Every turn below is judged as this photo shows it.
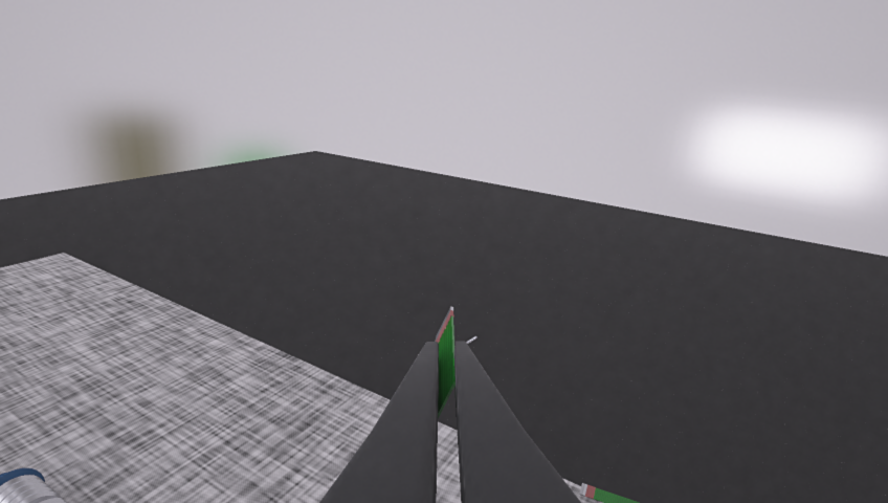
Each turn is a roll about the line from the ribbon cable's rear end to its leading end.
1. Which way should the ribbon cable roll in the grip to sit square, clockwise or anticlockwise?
anticlockwise
